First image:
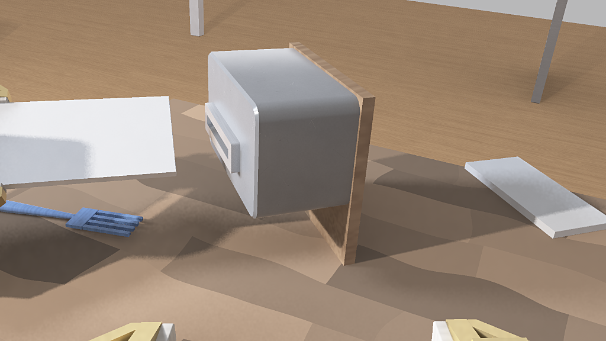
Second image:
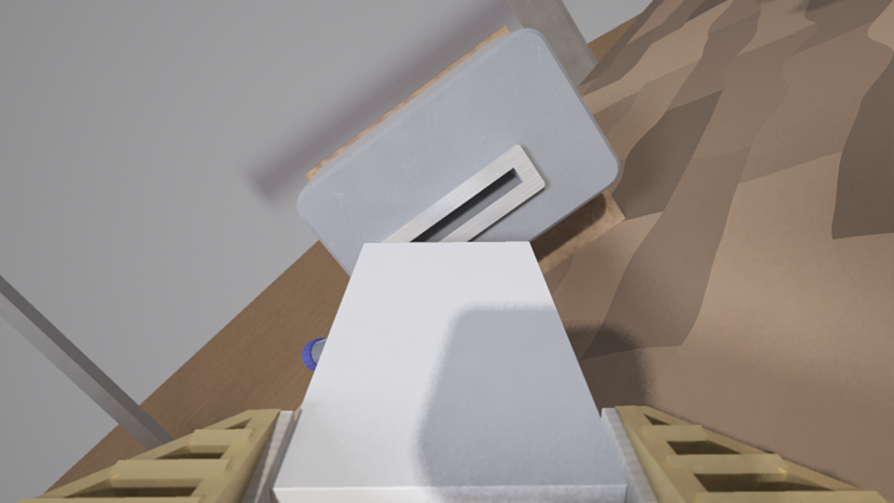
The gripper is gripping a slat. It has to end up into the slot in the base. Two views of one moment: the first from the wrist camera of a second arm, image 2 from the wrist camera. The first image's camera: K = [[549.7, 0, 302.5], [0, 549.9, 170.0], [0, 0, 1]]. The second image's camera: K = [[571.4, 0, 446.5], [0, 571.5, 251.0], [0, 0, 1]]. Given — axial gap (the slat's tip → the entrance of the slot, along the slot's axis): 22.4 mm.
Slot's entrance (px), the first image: (216, 135)
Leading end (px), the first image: (172, 135)
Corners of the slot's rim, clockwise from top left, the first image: (207, 114), (228, 149), (228, 159), (207, 123)
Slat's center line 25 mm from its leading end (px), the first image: (123, 137)
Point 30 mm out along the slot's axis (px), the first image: (159, 141)
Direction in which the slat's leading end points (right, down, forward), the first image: [0.96, -0.08, 0.26]
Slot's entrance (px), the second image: (457, 217)
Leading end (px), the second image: (446, 250)
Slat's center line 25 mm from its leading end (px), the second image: (446, 286)
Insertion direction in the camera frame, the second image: [-0.09, -0.29, 0.95]
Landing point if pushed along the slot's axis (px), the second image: (440, 230)
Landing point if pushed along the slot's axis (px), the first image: (214, 131)
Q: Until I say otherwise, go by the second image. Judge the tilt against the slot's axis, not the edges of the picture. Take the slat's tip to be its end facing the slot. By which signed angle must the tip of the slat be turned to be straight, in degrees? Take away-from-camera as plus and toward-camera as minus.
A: +2°
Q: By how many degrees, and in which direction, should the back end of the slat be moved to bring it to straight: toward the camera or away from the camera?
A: 2°, toward the camera
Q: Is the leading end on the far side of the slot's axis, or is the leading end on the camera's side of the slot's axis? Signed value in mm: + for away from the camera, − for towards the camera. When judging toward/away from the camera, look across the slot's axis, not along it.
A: 1.9
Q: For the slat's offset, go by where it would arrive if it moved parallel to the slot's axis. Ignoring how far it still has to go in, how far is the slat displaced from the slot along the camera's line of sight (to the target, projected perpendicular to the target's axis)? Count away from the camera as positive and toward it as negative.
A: +1.9 mm
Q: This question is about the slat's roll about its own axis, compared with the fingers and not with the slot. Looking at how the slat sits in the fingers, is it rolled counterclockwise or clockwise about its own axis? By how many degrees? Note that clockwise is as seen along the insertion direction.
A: 0°
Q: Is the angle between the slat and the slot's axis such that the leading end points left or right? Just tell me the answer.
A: Right
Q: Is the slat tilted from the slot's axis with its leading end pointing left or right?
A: Right
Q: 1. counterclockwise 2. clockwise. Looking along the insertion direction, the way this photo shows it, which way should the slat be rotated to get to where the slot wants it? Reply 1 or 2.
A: 1
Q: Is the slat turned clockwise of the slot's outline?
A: Yes.
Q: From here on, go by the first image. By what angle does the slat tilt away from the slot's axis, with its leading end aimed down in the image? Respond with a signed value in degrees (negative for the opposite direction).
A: 2
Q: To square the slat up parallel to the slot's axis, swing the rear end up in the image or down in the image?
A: Down
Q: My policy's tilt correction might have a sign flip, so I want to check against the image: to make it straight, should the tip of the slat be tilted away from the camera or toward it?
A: The tip should be tilted away from the camera.
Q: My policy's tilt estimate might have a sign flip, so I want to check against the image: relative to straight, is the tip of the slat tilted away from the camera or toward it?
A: The tip is tilted toward the camera.
